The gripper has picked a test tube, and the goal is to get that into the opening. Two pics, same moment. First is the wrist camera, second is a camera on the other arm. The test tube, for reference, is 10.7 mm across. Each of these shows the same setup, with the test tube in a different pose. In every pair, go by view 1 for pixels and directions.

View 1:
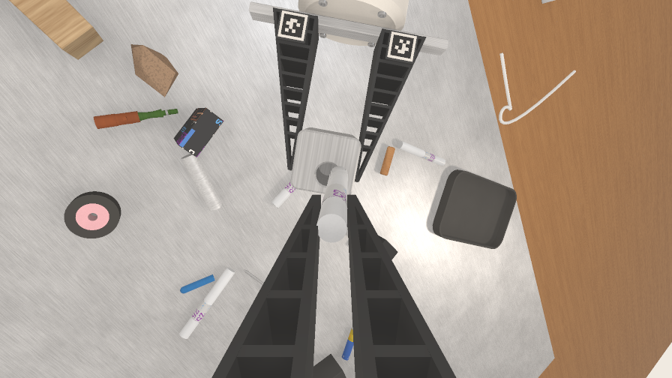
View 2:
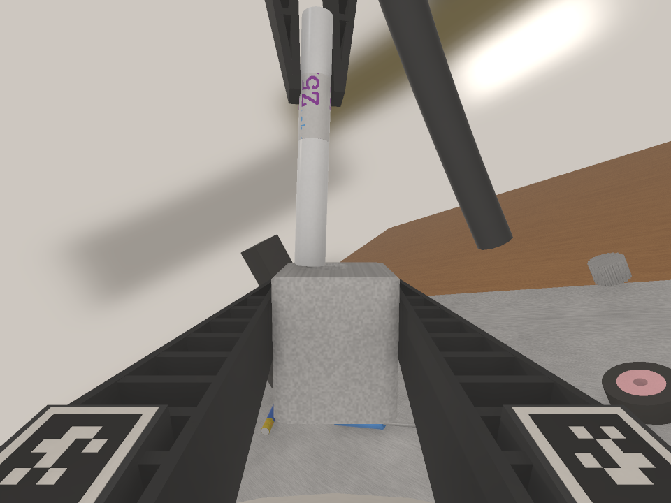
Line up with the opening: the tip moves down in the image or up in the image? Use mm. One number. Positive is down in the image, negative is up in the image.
0.1
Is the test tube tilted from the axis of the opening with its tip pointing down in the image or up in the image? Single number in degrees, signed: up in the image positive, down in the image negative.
3

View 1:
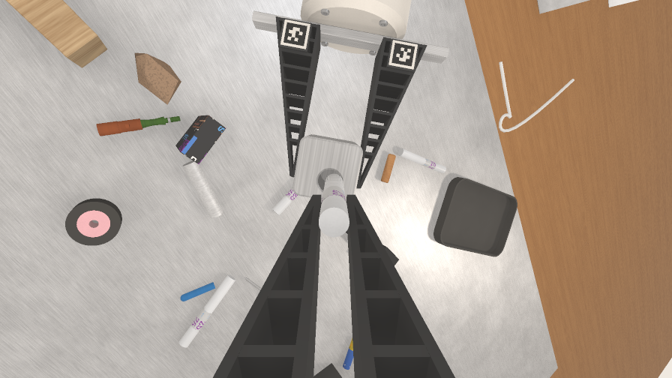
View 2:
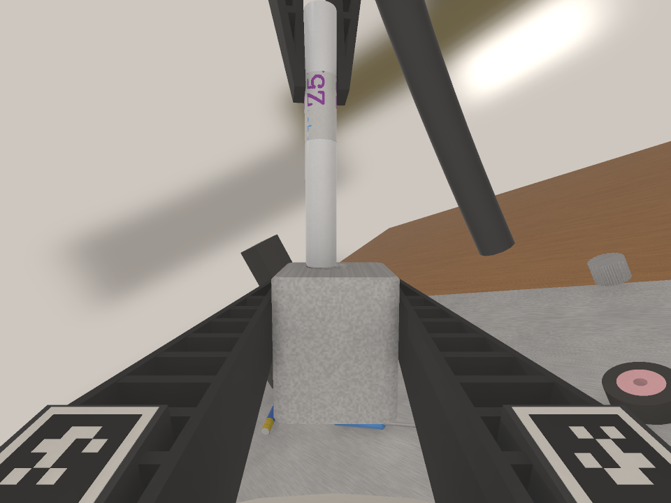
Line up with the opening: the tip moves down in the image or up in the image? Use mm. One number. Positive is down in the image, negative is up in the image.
-0.6
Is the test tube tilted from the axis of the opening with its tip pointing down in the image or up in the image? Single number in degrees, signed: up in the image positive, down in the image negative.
0
